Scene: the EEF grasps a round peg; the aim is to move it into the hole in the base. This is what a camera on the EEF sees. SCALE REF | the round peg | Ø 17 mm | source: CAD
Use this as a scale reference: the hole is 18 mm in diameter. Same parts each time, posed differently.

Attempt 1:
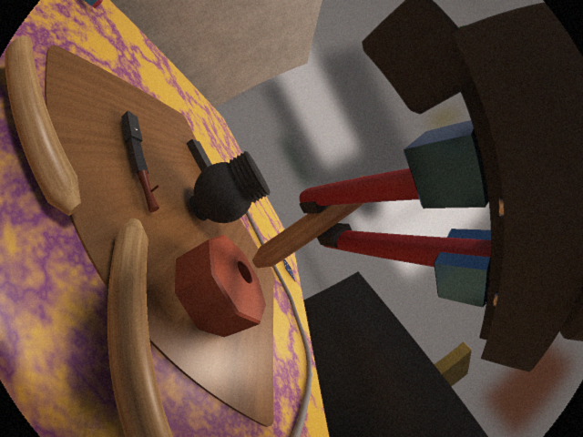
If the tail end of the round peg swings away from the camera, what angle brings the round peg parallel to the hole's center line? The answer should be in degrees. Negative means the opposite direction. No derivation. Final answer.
2
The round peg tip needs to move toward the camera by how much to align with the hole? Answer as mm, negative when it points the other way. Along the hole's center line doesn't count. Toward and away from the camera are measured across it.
3.7
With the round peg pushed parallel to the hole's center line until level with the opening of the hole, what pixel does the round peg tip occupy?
(245, 268)

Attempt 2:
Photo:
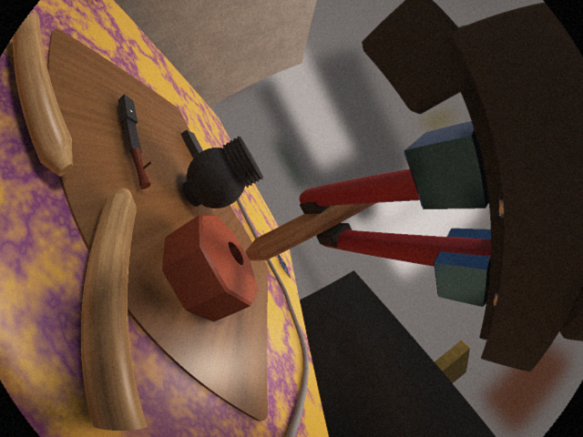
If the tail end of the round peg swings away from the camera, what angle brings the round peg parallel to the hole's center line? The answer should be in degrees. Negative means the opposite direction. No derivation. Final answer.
-3
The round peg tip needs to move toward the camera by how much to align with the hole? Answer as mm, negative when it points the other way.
1.8
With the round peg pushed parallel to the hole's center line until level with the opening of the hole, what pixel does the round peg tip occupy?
(240, 259)

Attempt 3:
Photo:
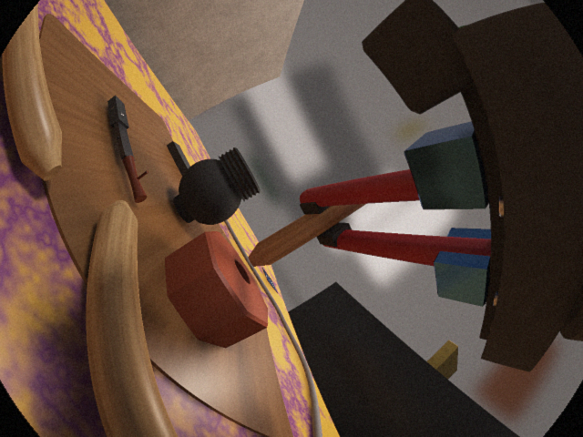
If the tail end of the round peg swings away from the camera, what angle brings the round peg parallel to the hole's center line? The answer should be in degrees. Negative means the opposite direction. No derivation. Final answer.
0
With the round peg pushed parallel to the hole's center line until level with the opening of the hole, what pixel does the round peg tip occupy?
(242, 266)

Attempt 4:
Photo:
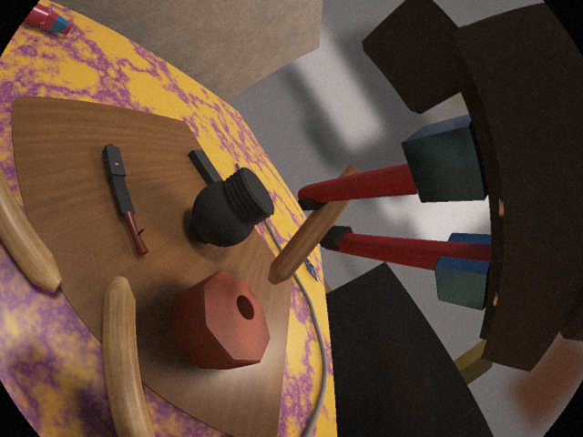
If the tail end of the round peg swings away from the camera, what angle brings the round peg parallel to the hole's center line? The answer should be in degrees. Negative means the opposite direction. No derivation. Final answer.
-4
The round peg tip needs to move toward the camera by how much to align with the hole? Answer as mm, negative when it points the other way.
15.2
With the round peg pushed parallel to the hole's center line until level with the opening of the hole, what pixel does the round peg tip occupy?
(250, 291)

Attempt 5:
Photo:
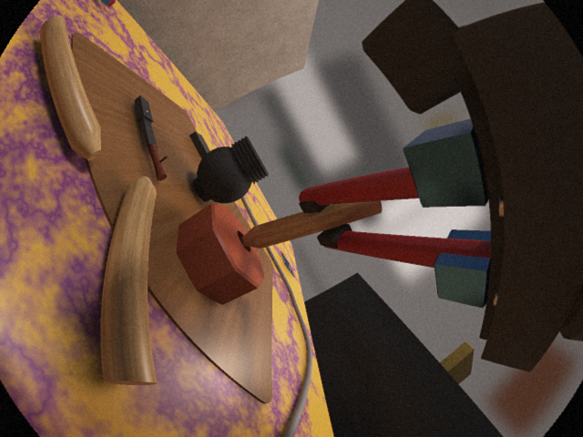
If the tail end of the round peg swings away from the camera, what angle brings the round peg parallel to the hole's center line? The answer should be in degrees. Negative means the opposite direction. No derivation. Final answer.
6
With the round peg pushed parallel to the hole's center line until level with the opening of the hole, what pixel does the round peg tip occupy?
(243, 241)

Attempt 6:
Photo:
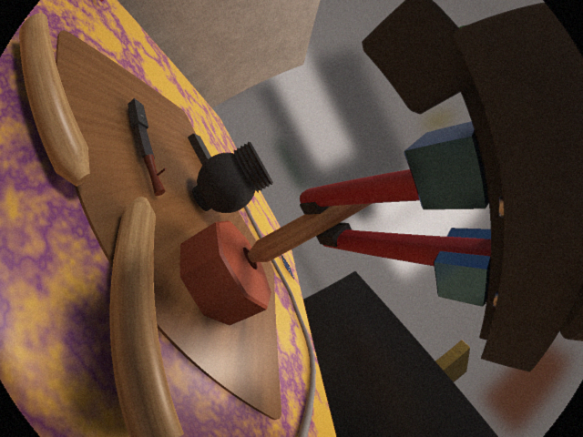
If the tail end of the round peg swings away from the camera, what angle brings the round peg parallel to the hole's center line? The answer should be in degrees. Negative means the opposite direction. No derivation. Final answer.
0
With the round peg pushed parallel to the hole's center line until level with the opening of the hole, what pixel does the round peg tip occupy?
(250, 257)
